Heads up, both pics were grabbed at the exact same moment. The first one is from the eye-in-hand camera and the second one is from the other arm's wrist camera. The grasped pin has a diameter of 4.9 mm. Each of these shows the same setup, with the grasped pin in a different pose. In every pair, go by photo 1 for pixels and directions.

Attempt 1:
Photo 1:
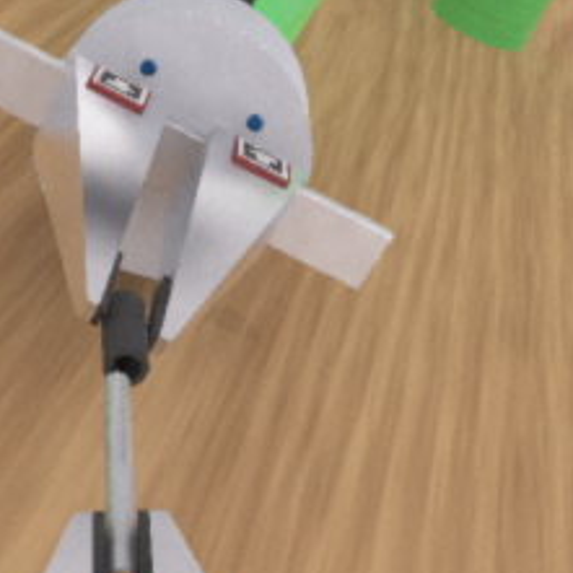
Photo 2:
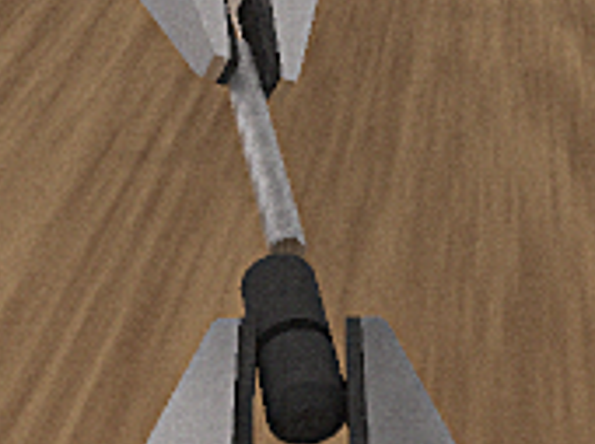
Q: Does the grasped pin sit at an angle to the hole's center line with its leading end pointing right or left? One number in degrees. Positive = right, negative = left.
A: 0
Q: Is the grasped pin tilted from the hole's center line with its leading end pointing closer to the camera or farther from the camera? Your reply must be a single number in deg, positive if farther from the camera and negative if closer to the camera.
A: 0
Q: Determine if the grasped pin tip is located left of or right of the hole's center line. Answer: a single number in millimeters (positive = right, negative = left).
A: -2
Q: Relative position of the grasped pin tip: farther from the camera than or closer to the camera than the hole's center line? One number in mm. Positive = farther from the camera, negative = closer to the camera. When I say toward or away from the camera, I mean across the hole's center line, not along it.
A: -1
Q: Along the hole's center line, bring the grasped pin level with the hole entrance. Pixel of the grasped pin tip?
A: (115, 365)
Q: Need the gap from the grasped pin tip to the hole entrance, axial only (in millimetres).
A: 6 mm

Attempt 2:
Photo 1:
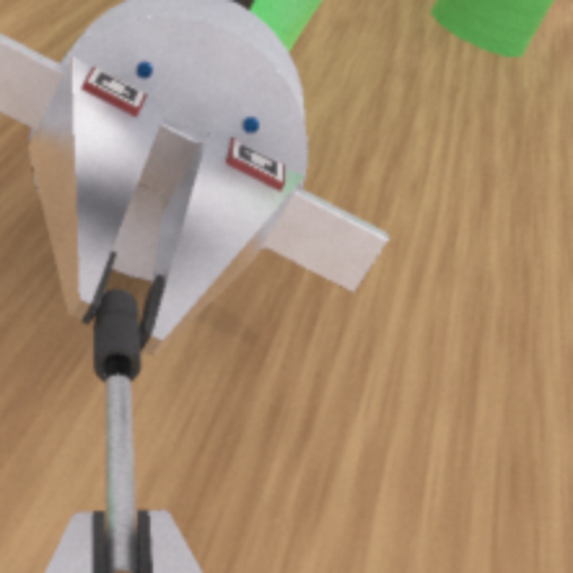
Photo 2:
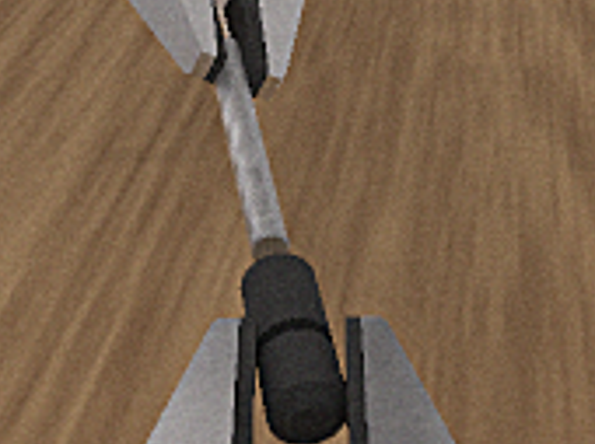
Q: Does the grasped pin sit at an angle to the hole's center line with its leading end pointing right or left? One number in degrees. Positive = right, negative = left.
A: 0
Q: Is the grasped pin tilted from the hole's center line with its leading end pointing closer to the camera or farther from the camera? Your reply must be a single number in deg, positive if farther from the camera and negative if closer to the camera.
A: 0
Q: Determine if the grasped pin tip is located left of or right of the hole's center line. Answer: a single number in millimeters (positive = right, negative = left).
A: 0
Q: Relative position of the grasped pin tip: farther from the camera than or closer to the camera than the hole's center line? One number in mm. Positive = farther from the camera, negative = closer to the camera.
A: 0
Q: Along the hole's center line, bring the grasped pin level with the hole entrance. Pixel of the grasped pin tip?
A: (117, 366)
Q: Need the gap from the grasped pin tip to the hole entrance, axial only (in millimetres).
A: 6 mm

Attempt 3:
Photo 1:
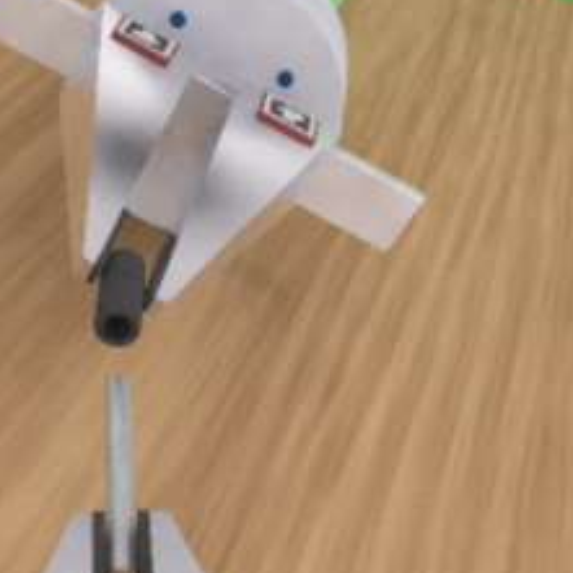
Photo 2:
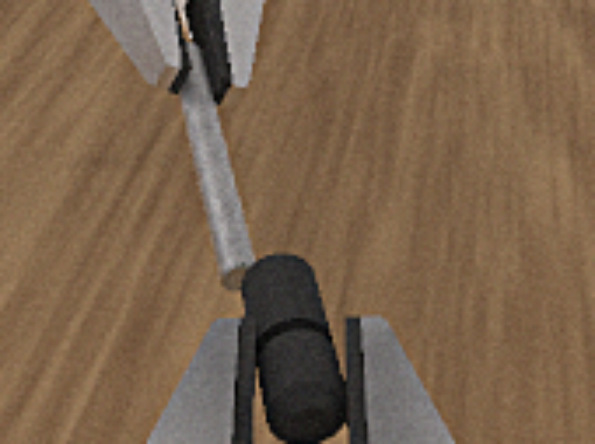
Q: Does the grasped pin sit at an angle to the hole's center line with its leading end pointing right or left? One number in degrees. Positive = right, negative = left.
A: -4
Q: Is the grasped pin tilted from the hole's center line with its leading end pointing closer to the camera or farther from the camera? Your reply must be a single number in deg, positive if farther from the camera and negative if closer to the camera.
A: 4
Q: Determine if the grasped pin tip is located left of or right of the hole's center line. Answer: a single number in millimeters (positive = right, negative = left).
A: 1
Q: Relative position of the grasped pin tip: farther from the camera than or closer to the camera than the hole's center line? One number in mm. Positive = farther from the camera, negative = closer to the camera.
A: 7
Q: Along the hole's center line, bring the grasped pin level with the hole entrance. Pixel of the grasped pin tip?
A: (120, 358)
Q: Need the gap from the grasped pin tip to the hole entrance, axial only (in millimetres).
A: 8 mm

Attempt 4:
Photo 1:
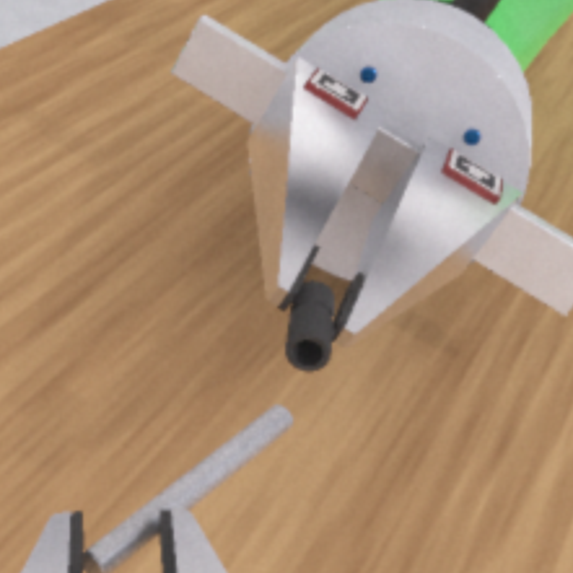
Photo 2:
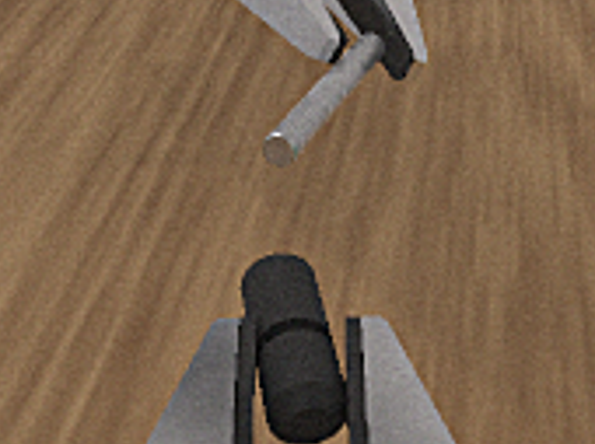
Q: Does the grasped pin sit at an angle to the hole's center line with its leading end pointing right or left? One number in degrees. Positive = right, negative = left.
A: 30
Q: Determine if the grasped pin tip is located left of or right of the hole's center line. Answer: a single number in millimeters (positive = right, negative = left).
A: -3
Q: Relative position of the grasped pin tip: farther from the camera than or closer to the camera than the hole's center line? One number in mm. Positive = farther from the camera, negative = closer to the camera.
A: -2
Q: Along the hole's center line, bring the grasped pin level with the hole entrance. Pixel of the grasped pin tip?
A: (292, 340)
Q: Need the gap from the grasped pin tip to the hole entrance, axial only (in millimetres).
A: 26 mm

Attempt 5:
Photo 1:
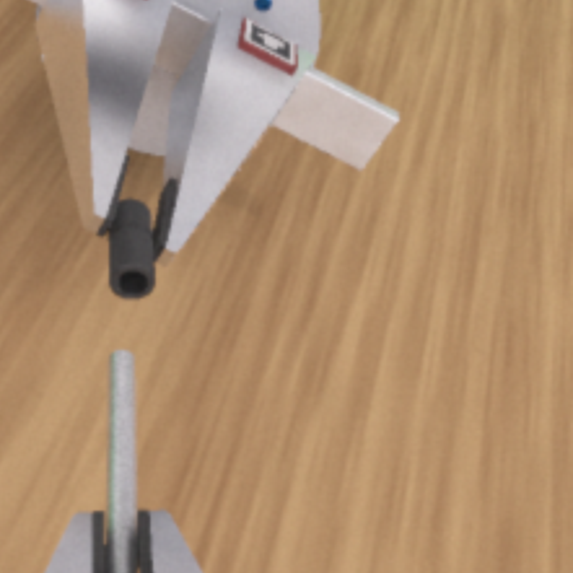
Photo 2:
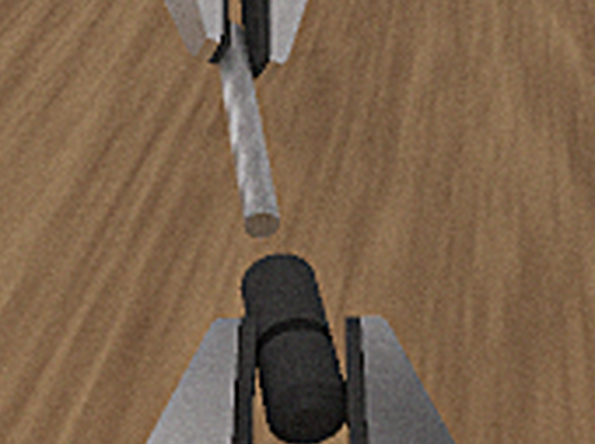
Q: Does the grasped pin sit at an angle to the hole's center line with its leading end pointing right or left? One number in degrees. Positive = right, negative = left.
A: 1
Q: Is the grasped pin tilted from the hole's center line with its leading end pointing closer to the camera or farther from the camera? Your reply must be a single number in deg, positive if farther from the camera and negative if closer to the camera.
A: 2
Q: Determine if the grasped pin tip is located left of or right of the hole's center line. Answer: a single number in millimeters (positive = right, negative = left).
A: -3
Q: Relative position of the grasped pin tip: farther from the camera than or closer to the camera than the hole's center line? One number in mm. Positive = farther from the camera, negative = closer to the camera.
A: 4
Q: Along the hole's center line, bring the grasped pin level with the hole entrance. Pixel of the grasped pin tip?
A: (119, 298)
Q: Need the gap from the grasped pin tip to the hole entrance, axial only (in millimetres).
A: 17 mm
